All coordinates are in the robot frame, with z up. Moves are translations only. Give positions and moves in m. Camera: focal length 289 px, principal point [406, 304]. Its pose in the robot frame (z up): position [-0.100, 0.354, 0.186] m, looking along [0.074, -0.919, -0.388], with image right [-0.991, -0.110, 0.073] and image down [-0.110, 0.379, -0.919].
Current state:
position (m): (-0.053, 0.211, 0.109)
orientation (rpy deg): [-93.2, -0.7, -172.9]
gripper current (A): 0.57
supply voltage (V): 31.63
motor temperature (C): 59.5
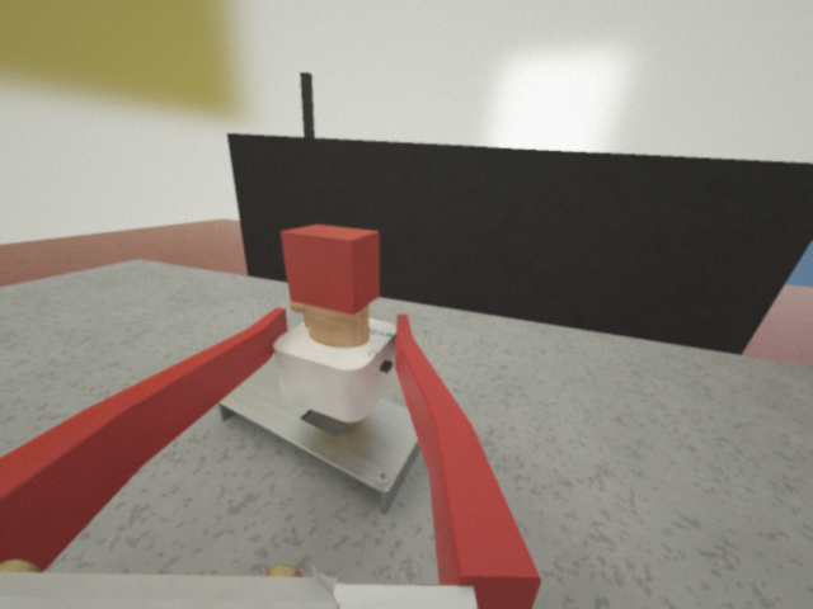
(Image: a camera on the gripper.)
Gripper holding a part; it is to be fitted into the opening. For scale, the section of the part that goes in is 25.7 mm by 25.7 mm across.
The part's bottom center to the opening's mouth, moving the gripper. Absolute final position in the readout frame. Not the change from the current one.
(-0.046, 0.211, 0.107)
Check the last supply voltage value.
31.63 V
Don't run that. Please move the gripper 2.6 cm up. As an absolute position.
(-0.053, 0.211, 0.135)
